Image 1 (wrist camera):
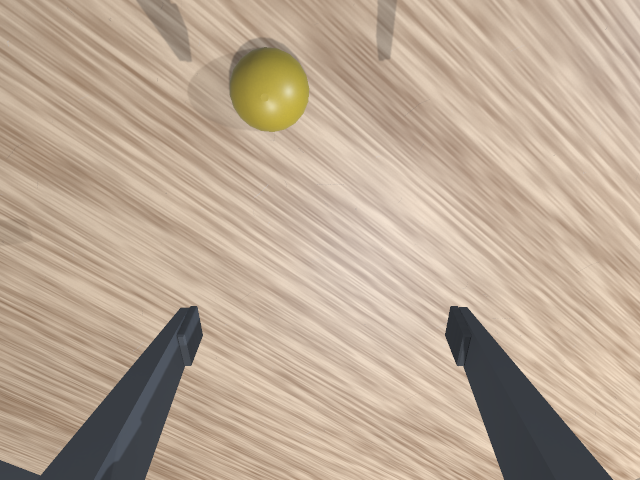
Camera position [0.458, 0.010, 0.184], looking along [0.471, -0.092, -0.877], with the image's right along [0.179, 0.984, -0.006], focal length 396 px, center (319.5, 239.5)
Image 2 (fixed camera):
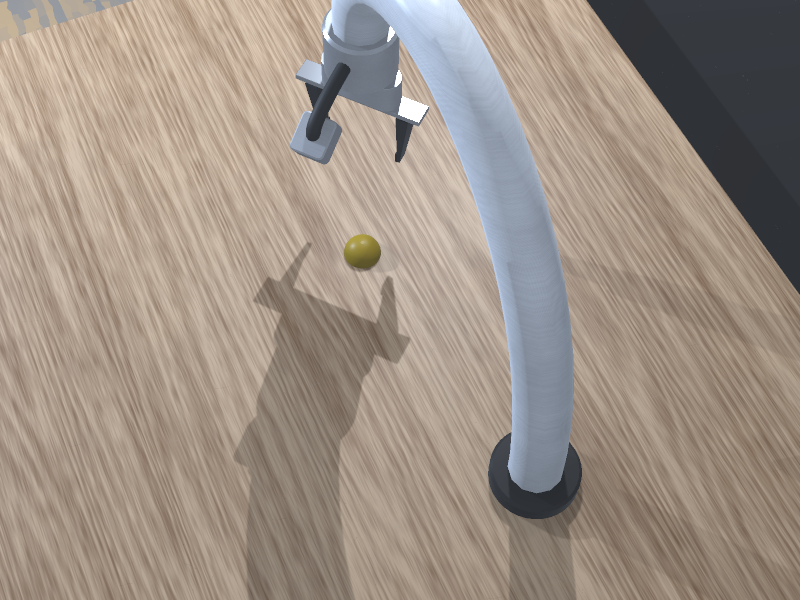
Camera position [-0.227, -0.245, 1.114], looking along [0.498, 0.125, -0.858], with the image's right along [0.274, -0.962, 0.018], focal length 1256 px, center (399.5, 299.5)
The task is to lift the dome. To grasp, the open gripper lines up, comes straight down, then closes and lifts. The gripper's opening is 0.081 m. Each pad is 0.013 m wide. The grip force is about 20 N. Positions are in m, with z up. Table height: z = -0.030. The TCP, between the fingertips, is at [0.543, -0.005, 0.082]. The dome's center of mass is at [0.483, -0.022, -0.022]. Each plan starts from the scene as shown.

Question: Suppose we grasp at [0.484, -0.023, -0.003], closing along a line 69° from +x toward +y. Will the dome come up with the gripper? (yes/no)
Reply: no

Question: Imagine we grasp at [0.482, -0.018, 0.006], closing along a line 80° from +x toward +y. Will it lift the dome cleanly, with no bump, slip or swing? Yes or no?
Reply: No

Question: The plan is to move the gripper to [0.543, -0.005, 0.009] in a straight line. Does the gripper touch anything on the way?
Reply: No
